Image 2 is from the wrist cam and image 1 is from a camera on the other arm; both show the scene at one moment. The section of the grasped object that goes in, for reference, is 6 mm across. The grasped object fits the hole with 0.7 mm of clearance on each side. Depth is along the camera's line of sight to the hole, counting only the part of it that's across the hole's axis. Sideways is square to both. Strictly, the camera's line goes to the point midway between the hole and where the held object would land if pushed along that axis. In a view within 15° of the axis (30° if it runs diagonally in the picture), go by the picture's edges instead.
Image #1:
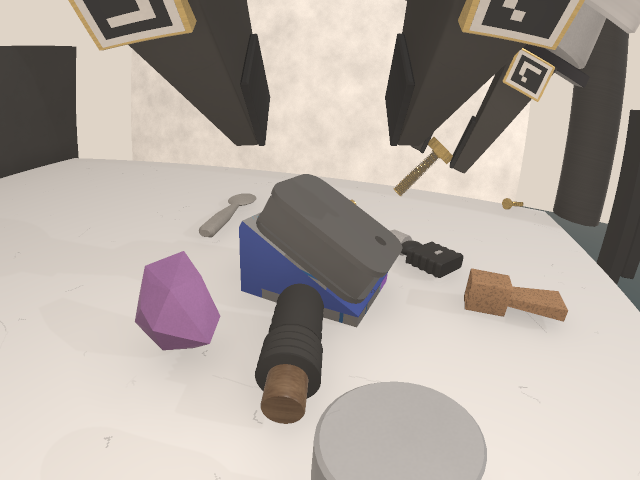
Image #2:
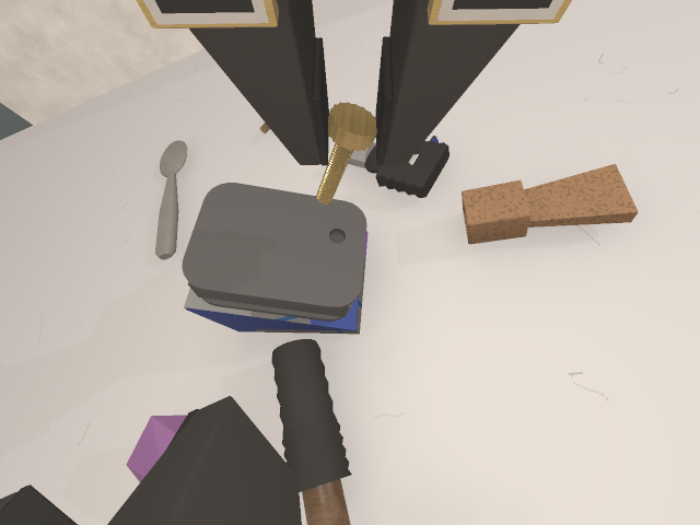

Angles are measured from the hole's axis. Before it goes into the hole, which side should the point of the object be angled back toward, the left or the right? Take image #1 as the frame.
It should be angled back toward the right.

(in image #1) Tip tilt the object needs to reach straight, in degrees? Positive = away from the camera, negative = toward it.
+9°

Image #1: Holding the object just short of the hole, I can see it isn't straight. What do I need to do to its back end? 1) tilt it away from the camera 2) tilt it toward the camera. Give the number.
2

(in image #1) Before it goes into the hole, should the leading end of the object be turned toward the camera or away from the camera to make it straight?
away

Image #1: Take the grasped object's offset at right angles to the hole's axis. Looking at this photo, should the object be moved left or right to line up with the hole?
It should be moved right.
